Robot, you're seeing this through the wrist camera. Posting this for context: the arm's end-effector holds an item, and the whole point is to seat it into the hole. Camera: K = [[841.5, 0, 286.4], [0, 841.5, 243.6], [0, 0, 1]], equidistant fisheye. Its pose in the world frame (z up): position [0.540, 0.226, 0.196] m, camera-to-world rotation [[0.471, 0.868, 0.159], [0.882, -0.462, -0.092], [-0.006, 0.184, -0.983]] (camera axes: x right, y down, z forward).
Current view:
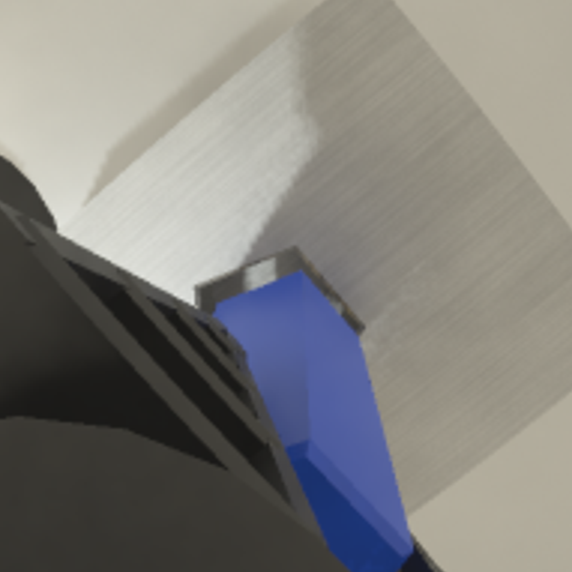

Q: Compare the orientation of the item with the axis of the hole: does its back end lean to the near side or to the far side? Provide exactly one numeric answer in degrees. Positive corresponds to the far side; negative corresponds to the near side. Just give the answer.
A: 0
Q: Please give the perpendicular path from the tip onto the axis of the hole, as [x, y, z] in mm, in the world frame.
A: [-1.3, -1.5, 0.0]
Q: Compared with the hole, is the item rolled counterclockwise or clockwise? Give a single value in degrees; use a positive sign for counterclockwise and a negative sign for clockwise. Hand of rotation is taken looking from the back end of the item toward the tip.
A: 0
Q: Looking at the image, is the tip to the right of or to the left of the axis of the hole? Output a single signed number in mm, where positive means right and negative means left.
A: 2
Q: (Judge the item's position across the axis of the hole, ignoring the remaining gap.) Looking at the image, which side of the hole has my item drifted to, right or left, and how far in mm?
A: Right, 2 mm
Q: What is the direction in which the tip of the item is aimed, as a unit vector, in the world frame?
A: [0.00, 0.00, -1.00]
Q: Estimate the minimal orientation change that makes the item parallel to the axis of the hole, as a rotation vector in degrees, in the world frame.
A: [0, 0, 0]
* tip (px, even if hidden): [282, 340]
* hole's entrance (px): [273, 333]
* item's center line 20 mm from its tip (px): [281, 374]
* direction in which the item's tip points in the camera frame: [0.01, -0.18, 0.98]
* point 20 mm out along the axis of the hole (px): [270, 366]
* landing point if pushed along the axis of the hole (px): [283, 335]
